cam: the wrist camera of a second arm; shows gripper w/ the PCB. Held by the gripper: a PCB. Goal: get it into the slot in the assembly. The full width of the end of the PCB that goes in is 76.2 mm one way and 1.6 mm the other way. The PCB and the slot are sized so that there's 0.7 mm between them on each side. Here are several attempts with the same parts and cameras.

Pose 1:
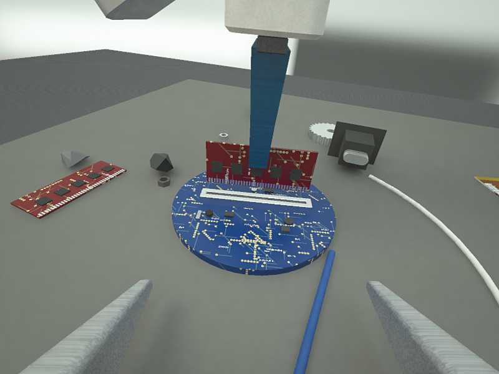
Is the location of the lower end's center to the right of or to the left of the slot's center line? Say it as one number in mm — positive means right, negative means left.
0
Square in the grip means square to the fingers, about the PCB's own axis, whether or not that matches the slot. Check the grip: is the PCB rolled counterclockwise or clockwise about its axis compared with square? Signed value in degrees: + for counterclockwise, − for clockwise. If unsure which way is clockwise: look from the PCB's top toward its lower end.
0
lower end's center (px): (257, 186)
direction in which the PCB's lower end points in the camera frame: [-0.08, 0.83, 0.56]
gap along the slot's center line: 10 mm

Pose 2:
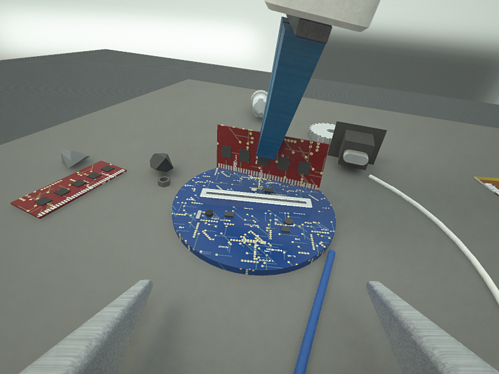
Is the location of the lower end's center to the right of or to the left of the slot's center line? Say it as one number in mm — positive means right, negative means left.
+5
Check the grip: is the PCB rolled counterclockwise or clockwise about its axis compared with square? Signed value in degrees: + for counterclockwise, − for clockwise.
-17
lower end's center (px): (264, 178)
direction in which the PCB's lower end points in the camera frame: [-0.07, 0.88, 0.47]
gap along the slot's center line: 20 mm

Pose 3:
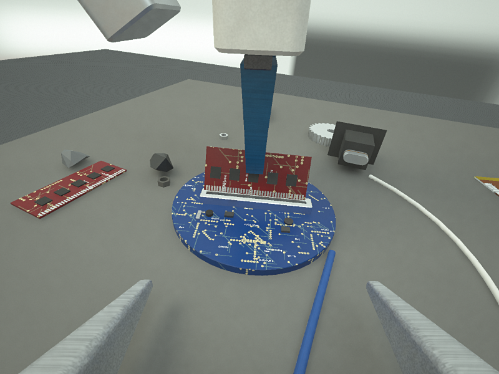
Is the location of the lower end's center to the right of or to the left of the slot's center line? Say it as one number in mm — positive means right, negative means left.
-2
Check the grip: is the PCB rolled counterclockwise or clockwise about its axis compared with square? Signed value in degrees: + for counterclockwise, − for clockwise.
0
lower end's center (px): (254, 194)
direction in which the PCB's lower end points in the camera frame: [-0.10, 0.97, 0.23]
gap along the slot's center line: 4 mm

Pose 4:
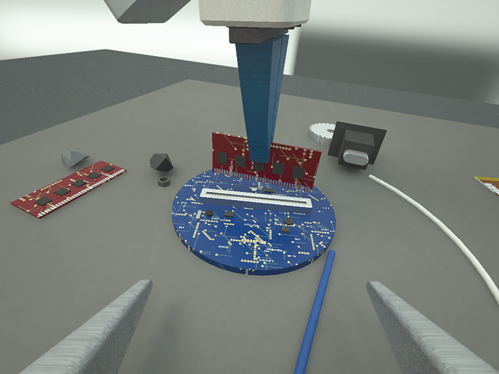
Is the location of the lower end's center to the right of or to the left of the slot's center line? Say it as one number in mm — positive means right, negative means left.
+2
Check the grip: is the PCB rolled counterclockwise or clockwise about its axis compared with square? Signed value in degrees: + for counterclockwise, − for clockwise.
0
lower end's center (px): (260, 181)
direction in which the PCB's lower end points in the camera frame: [-0.08, 0.83, 0.56]
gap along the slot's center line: 13 mm

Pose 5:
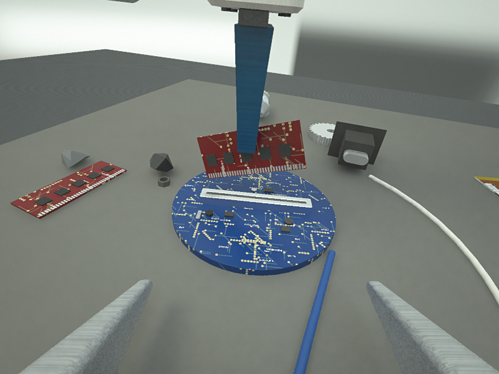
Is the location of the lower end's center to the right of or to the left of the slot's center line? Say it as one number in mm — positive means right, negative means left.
-4
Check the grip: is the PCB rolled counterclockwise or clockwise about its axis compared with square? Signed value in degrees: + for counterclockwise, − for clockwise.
-12
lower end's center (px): (253, 173)
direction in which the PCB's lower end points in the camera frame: [0.20, 0.92, 0.32]
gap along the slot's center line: 20 mm

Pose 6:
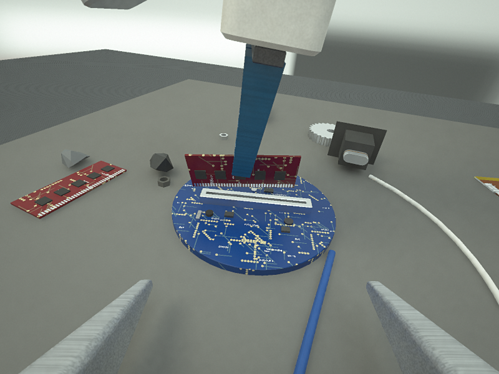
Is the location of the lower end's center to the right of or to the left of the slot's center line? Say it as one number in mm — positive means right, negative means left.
-10
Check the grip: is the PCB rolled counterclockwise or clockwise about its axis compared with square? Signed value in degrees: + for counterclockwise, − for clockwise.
-1
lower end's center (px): (243, 186)
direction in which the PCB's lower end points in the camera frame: [-0.01, 0.61, 0.79]
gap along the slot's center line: 8 mm

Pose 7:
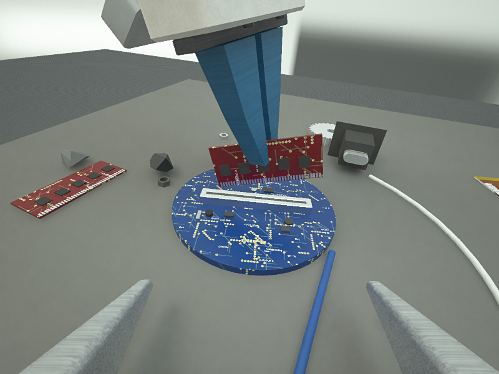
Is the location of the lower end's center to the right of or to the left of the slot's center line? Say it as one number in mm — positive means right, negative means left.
+8
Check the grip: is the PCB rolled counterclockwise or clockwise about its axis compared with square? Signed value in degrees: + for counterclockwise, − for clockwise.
+25
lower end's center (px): (269, 181)
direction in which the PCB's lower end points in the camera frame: [0.17, 0.82, 0.55]
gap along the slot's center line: 15 mm

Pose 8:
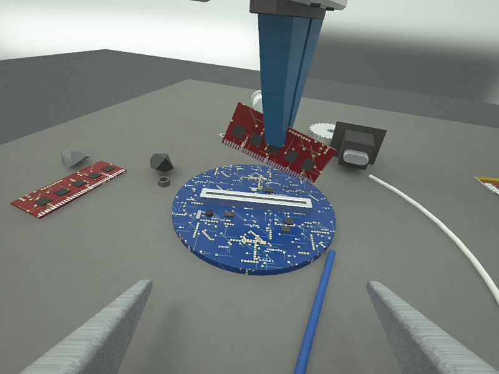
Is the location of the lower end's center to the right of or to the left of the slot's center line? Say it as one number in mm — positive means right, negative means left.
+6
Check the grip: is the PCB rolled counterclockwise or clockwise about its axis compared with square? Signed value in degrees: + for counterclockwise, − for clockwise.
+17
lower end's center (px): (267, 164)
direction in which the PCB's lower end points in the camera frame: [-0.41, 0.74, 0.53]
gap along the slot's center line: 23 mm
